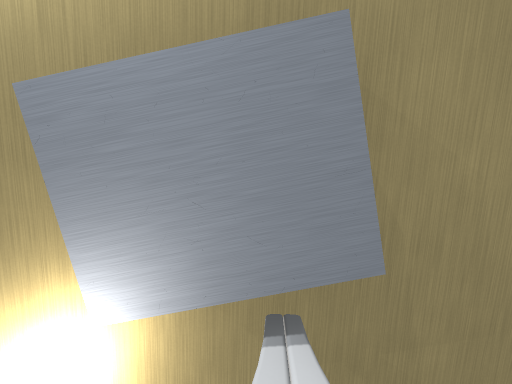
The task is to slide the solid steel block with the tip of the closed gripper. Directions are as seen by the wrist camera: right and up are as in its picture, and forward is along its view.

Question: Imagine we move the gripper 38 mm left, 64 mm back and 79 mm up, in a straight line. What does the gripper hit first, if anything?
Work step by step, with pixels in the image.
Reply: Path of the gripper's tip: [282, 319] to [115, 30]
Height above the table: 14 mm to 60 mm
After 28 mm, a finger hits the solid steel block at [226, 301].
Answer: The solid steel block
